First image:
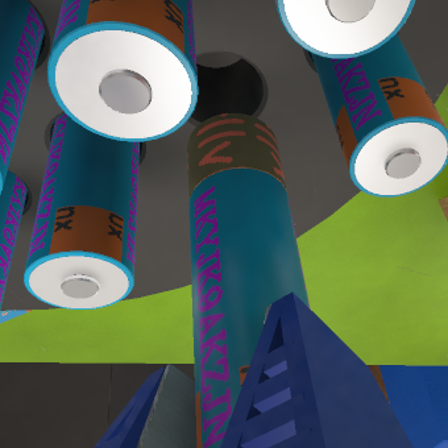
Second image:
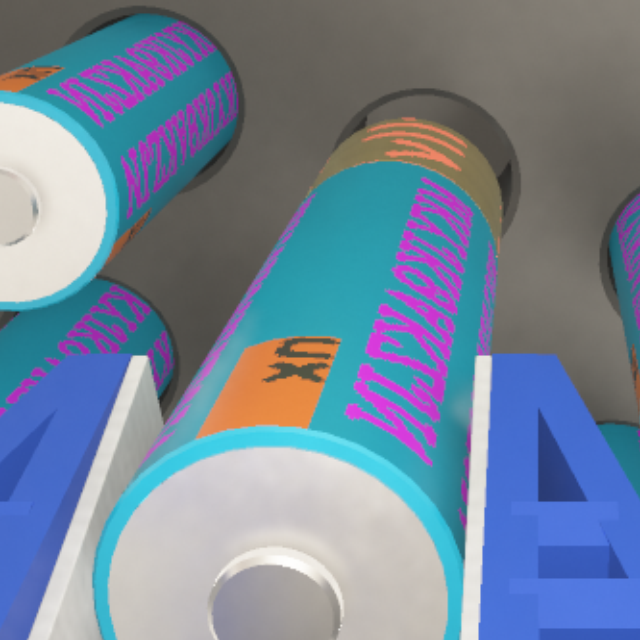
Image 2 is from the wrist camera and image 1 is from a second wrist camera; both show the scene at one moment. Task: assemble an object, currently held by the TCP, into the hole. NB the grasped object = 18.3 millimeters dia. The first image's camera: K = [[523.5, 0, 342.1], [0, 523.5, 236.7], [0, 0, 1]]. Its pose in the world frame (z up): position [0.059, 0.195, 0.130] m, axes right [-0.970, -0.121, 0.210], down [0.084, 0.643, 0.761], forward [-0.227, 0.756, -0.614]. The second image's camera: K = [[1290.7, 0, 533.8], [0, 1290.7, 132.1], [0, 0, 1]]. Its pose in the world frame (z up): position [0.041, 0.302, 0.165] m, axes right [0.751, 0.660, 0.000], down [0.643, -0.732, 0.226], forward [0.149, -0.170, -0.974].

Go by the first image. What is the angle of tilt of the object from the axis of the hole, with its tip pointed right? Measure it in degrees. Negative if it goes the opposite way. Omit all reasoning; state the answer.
0
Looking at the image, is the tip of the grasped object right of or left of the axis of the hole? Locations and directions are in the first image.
right
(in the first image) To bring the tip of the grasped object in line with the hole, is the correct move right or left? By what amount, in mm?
1.3 mm left
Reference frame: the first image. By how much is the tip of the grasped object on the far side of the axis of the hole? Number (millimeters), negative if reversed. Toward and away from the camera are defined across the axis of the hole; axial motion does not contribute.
1.5
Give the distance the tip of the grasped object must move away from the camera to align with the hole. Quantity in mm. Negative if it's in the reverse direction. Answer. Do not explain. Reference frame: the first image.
-1.5
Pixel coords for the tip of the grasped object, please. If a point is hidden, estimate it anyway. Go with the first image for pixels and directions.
[233, 148]
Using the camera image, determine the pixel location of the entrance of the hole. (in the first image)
[220, 94]
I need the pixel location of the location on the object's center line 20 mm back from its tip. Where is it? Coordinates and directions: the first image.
[241, 219]
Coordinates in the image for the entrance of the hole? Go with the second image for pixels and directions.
[424, 182]
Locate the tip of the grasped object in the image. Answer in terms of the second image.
[408, 208]
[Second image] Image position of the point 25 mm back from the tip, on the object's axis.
[377, 302]
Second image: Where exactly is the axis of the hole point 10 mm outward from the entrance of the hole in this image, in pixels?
[416, 208]
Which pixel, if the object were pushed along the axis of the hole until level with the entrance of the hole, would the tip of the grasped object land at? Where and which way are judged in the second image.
[423, 165]
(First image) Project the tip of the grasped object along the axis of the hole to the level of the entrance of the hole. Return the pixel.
[227, 99]
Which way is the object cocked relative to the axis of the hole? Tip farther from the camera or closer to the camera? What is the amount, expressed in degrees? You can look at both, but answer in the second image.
1 degree closer
